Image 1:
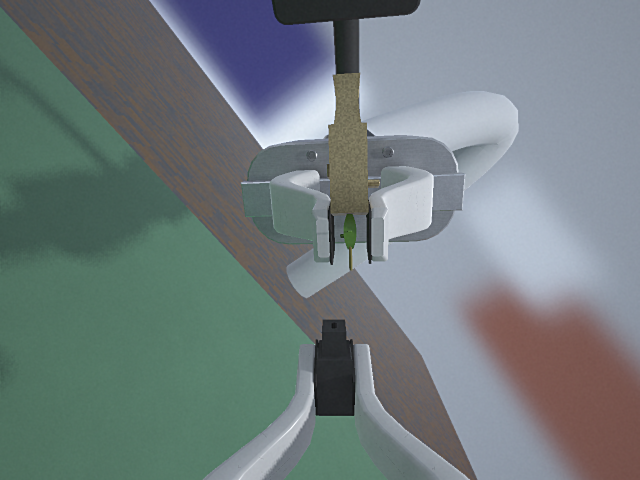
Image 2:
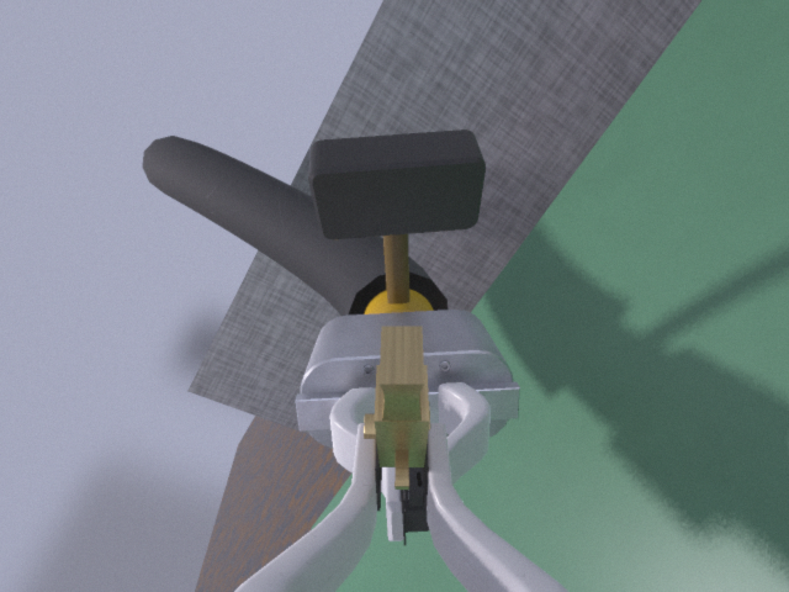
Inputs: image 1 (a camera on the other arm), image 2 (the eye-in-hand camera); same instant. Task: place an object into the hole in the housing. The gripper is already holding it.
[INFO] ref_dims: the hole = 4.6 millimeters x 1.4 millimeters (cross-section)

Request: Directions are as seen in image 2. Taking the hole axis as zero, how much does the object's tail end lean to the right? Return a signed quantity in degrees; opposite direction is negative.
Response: +1
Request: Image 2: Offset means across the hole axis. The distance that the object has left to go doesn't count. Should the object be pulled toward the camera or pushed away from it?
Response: pushed
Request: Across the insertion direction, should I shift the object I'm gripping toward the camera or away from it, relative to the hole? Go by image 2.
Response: I should shift it away from the camera.
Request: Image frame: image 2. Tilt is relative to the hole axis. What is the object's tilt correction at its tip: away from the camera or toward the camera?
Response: The tip needs 6° toward the camera.
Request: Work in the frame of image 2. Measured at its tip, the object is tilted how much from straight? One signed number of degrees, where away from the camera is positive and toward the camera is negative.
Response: +6°
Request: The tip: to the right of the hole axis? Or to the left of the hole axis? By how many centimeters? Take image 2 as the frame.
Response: 0.49 cm left
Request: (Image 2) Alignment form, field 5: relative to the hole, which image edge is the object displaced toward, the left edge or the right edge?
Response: Left edge
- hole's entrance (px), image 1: (333, 325)
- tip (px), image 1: (350, 270)
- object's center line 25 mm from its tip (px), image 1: (348, 182)
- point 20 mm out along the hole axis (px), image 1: (333, 256)
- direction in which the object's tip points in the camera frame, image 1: [0.03, 1.00, 0.04]
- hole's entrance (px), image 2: (419, 479)
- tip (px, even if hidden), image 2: (401, 466)
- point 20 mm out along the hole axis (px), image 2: (420, 445)
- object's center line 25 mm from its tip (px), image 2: (401, 425)
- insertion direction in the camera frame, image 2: [0.03, 0.73, 0.68]
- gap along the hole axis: 1.54 cm
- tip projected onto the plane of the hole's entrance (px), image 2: (402, 491)
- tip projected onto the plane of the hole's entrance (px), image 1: (351, 321)
